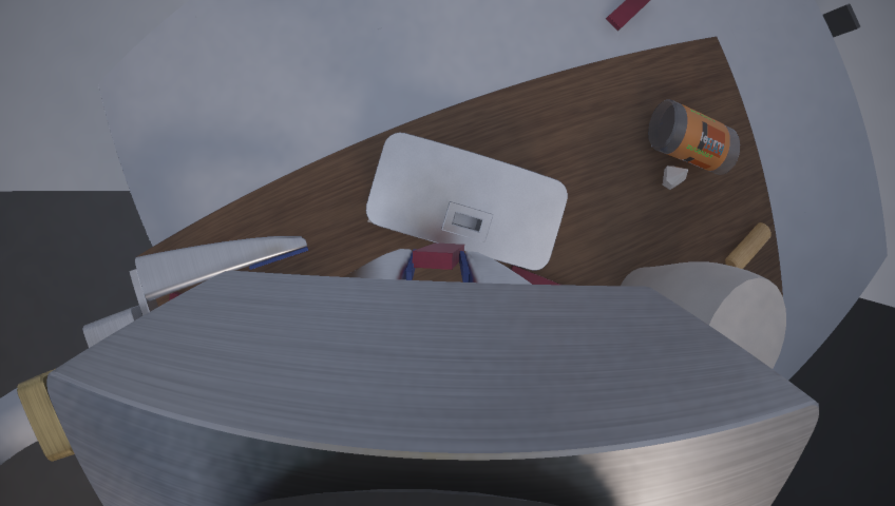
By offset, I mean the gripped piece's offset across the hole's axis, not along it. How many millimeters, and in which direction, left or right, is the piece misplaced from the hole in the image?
12 mm, left
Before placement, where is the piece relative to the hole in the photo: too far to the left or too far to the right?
It's too far to the left.
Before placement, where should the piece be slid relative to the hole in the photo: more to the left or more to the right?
It should be slid more to the right.
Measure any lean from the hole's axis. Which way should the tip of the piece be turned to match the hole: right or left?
Left
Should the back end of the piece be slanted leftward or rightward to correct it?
It should be slanted rightward.
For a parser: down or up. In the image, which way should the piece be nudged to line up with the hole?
up
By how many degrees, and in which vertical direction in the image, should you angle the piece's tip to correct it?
2° up
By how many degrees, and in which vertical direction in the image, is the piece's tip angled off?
2° down
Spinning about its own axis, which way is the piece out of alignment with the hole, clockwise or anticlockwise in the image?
It's out anticlockwise.
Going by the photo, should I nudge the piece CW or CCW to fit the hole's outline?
Nudge it 14° CW.
